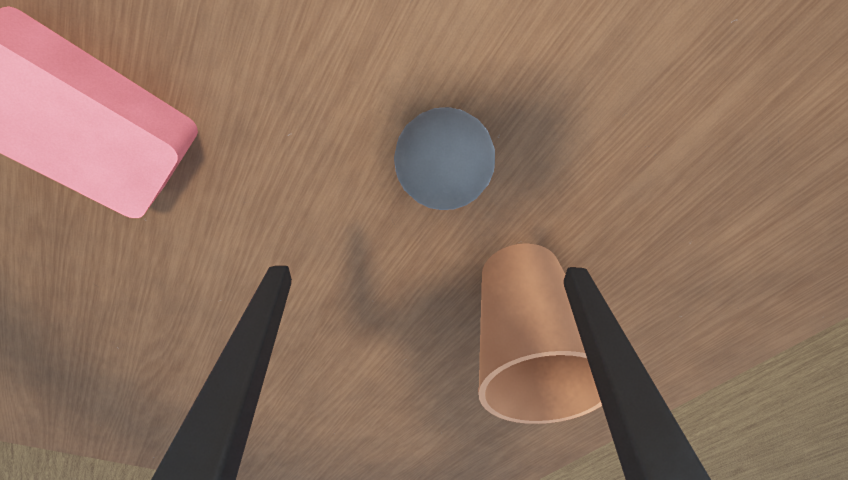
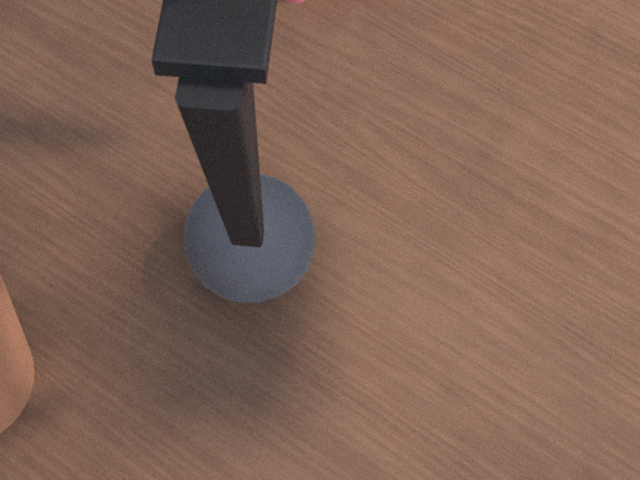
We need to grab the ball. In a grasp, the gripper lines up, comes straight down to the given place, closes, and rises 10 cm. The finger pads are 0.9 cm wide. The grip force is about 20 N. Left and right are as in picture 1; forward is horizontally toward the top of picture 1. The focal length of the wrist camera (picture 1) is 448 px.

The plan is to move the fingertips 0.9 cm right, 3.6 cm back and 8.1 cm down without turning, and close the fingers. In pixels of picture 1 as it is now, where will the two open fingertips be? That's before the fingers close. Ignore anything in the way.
(355, 209) and (531, 210)

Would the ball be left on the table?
Yes.

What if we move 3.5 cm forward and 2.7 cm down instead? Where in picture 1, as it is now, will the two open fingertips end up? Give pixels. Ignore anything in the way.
(286, 139) and (567, 142)

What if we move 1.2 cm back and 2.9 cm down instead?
(311, 242) and (541, 243)

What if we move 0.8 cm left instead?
(265, 273) and (541, 274)

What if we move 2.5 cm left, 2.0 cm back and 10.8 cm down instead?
(293, 155) and (463, 157)
